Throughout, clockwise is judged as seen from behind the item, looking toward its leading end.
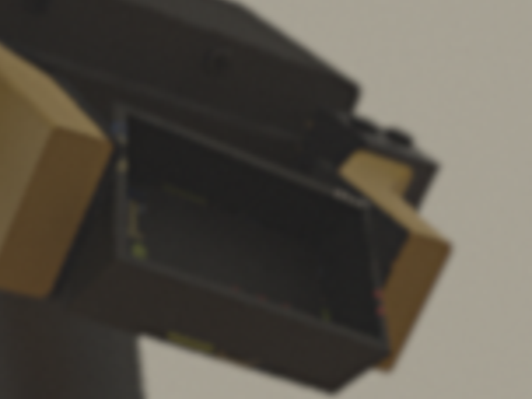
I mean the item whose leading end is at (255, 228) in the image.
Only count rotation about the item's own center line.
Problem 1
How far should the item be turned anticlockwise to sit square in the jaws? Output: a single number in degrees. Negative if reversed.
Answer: -5
